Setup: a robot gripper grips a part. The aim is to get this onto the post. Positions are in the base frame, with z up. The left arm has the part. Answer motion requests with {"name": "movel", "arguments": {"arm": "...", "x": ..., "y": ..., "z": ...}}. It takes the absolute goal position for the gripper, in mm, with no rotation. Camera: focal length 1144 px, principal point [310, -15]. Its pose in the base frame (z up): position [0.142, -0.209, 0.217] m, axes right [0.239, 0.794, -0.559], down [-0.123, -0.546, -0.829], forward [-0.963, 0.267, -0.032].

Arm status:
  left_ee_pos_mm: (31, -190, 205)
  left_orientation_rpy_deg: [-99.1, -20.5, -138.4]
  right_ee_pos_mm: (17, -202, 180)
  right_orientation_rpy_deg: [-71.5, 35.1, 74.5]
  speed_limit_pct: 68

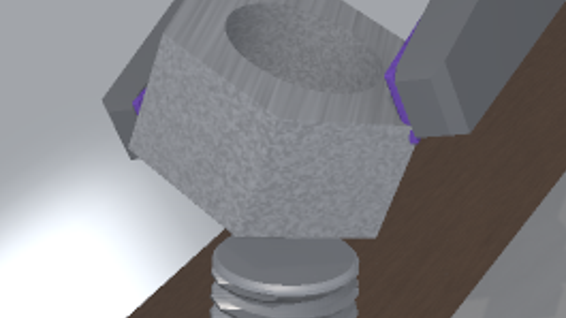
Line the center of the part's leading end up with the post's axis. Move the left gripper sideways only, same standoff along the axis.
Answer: {"name": "movel", "arguments": {"arm": "left", "x": 32, "y": -188, "z": 203}}
